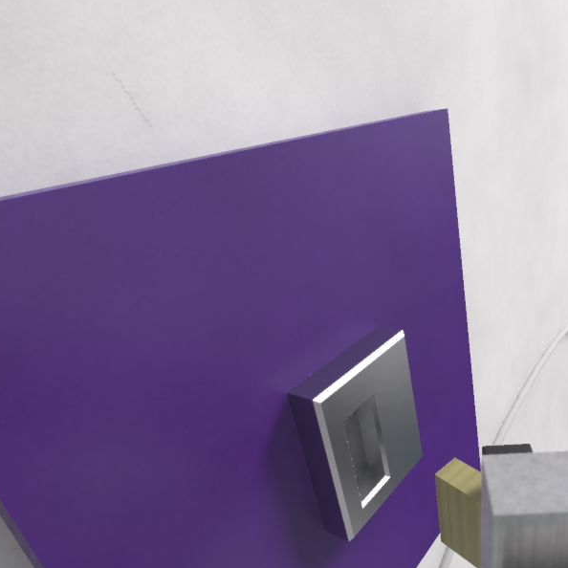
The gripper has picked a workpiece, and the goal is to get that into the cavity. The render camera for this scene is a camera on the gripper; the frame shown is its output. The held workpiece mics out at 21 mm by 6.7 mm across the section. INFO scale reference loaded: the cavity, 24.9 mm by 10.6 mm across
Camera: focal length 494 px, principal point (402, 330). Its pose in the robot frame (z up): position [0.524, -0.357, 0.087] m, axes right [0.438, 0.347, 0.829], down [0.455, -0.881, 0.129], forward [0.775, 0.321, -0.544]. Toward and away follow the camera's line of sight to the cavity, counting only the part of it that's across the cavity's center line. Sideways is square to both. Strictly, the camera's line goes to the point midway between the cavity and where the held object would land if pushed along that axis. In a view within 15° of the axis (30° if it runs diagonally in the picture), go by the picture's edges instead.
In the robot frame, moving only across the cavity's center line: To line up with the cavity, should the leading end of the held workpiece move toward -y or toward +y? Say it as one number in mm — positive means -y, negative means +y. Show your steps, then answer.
Move toward the bottom of the picture ≈ -4.6 mm, along [0.07, -1.00, 0.00]
Move further from the camera ≈ -4.0 mm, along [1.00, 0.07, 0.00]
y: -4.6 × -1.0 + -4.0 × 0.07 = 4.3 mm
=> -4.3
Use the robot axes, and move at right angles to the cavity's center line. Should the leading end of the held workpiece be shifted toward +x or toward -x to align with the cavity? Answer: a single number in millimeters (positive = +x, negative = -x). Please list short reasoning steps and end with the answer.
Move toward the bottom of the picture ≈ -4.6 mm, along [0.07, -1.00, 0.00]
Move further from the camera ≈ -4.0 mm, along [1.00, 0.07, 0.00]
x: -4.6 × 0.07 + -4.0 × 1.0 = -4.3 mm
=> -4.3
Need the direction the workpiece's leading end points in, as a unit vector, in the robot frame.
[0.08, 0.21, -0.97]
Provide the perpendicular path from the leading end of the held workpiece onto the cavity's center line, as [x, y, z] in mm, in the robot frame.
[-4.4, 4.3, 0.0]
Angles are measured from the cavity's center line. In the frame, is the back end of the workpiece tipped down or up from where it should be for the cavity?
down
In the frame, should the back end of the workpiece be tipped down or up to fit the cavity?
up
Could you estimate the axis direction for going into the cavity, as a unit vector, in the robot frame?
[0.00, 0.00, -1.00]
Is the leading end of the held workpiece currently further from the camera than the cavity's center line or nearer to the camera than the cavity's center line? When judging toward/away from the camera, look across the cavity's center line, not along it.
further
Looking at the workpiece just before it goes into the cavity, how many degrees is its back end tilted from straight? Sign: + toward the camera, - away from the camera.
+6°
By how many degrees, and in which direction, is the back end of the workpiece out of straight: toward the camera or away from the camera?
6°, toward the camera
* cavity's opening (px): (368, 451)
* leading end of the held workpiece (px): (447, 500)
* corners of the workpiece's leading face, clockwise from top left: (434, 474), (454, 457), (458, 523), (440, 541)
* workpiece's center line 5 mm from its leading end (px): (464, 511)
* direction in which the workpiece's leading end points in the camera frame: [-0.70, -0.27, 0.66]
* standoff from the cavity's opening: 22.0 mm
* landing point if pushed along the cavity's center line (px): (370, 472)
